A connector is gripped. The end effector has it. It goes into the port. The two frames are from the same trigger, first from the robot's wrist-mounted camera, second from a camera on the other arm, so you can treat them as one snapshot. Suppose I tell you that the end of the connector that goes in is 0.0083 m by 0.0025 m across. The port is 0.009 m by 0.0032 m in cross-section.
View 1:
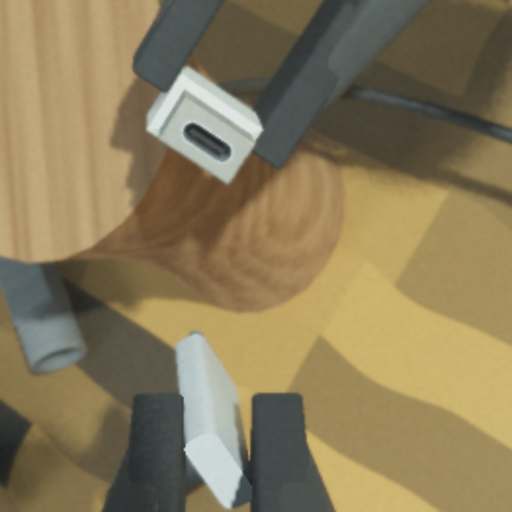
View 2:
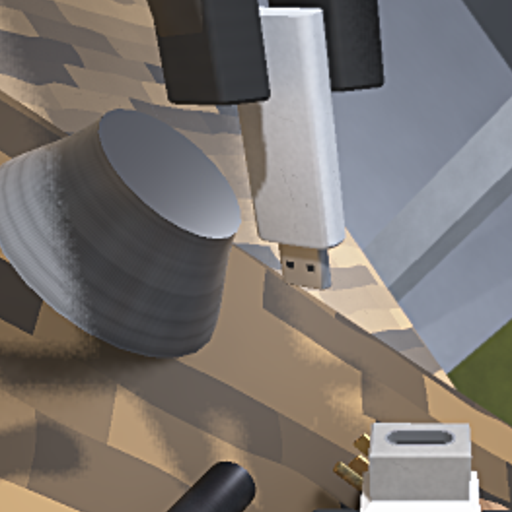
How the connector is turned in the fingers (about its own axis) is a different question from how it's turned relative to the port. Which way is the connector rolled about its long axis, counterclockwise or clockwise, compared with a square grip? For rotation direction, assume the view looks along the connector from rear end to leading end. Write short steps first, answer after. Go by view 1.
Across its leading end, its midline runs from (197,351) to (210,345)
Square in the fingers, that would run from (196,348) to (211,348)
So it's rolled about 29° counterclockwise
Answer: Counterclockwise

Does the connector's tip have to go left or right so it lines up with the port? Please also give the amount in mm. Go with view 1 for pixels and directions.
Right, 5.0 mm

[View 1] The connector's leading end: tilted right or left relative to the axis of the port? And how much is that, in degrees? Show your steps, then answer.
Leading end at (203,348)
30 mm back along its center line: (216,444)
If it were straight, that would be at (212,433)
The difference has a component of 3.3 px right
At about 6.85 px/mm, that's 3.3 / 6.85 = 0.5 mm
Its rear end leans asin(0.5 / 30) = 1° that way, so its leading end points left
Answer: Left, 1°

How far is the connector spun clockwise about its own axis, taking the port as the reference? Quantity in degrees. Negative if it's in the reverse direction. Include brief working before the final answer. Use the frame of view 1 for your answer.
Across its leading end, its midline runs from (197,351) to (210,345)
Matched to the port, that would run from (199,354) to (207,343)
So it's rolled about 27° clockwise
Answer: 27

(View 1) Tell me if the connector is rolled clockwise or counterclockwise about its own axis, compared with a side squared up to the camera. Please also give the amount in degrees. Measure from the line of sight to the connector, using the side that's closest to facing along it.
Counterclockwise, 23°

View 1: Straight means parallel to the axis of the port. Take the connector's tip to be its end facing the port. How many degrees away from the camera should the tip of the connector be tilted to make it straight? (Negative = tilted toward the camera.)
4°

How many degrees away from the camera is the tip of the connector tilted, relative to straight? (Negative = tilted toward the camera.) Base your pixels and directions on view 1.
-4°

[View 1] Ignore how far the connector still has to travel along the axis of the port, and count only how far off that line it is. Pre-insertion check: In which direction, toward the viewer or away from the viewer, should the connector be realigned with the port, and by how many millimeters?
Toward the viewer, 32.5 mm

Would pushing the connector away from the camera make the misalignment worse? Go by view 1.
Yes
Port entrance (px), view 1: (207,142)
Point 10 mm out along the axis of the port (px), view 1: (210,156)
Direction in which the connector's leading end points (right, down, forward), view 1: [-0.07, -0.54, 0.84]
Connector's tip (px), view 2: (307,284)
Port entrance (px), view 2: (420,437)
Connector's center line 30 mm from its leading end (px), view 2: (279,71)
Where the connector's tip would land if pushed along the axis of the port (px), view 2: (312,339)
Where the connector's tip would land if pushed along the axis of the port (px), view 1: (201,327)

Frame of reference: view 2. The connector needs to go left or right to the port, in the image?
Right

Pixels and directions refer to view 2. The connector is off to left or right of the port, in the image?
Left
